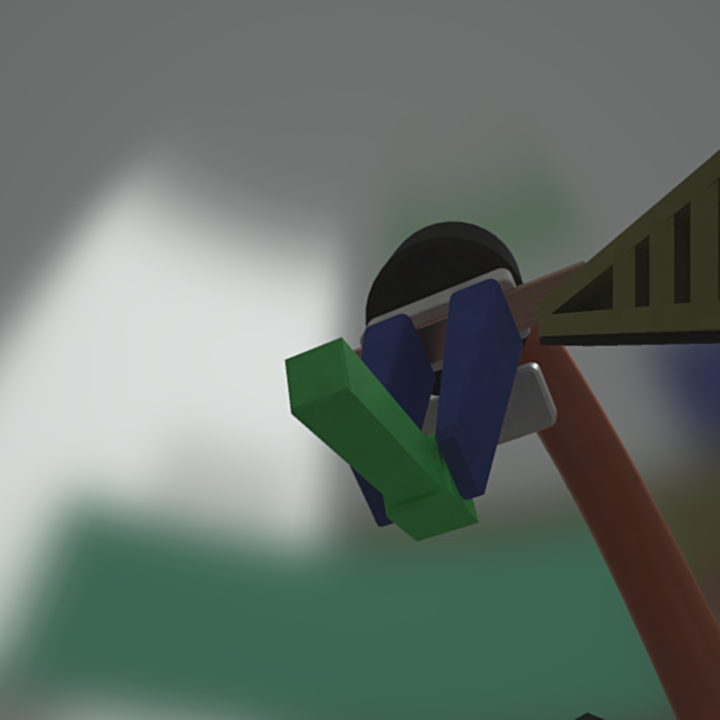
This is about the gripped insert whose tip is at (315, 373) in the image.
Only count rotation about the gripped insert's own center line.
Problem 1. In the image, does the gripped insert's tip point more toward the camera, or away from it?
toward
